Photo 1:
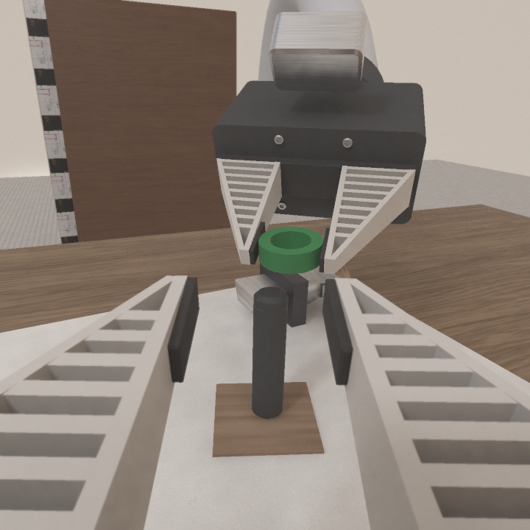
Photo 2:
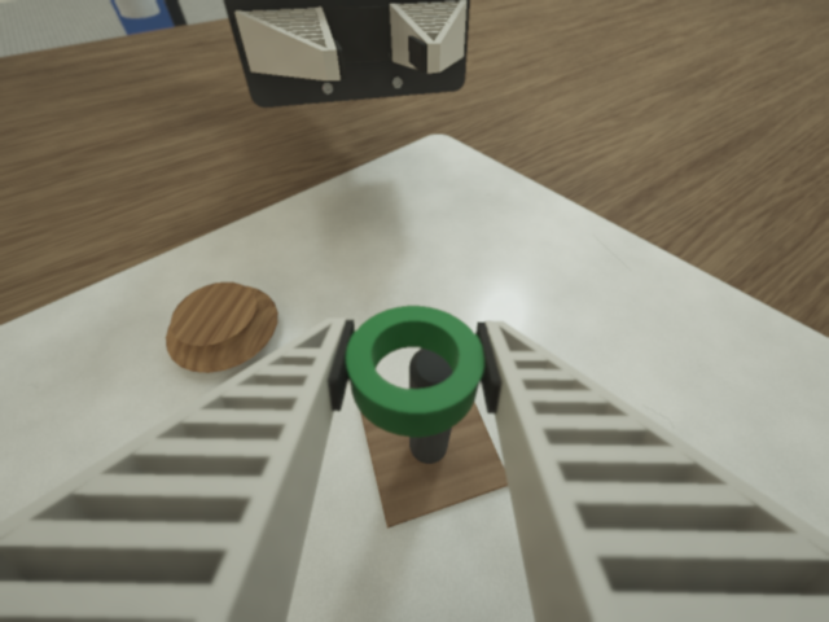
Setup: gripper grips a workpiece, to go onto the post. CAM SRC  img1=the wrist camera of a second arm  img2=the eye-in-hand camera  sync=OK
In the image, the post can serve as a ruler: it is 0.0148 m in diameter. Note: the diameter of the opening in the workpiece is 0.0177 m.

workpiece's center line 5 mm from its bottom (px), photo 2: (414, 364)
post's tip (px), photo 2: (437, 364)
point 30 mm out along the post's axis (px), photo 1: (273, 223)
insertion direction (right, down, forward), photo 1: [-0.02, 0.93, 0.37]
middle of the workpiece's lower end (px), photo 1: (290, 258)

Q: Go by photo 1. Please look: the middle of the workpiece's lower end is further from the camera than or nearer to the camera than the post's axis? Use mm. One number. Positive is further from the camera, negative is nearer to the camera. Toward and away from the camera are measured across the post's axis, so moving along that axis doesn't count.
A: +9.3

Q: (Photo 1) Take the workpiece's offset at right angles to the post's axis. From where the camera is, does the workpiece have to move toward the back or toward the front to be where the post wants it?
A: front
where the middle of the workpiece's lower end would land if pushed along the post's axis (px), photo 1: (289, 283)
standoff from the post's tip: 12.0 mm

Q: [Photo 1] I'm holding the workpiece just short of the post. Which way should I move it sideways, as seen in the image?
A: Left.
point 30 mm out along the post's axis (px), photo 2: (445, 287)
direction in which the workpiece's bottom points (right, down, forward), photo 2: [-0.03, 0.72, 0.69]
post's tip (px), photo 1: (271, 292)

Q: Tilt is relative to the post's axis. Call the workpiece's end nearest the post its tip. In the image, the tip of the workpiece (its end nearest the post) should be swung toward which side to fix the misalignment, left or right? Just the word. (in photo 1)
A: left

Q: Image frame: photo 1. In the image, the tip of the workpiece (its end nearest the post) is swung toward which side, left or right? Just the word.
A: right
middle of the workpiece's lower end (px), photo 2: (414, 378)

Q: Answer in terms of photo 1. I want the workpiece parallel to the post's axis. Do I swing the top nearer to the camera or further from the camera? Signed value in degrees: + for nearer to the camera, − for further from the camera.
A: -7

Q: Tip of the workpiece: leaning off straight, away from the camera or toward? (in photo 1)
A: Away
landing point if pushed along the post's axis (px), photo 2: (413, 402)
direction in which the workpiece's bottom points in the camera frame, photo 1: [0.03, 0.87, 0.49]

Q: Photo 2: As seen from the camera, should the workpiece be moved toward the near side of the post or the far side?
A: far

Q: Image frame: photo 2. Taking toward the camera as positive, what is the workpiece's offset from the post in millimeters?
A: 11.0 mm

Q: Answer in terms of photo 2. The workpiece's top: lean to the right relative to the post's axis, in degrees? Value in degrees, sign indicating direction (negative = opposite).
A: +1
